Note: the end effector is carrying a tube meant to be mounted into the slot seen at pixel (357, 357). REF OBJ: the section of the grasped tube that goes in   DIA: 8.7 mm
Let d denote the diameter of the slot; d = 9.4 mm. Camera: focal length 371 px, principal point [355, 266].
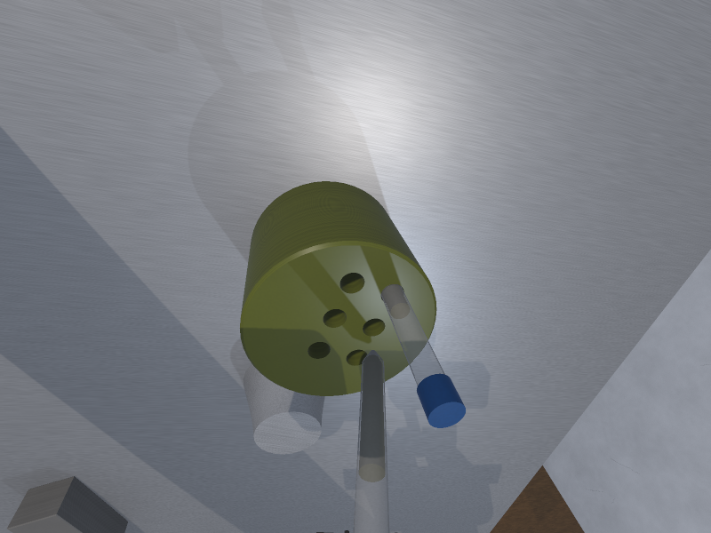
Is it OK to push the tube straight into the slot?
No. Swing the tube's back end 11° right and 11° to the far side, pivoting on its tip. Move the tube 7.2 mm left and 4.4 mm to the far side. Then slide it straight in.
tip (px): [373, 351]
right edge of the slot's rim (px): [367, 354]
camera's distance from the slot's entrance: 16.3 cm
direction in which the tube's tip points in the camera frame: [0.05, -0.40, 0.92]
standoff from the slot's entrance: 3.6 mm
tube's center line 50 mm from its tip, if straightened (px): [408, 469]
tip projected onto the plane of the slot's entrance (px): [371, 345]
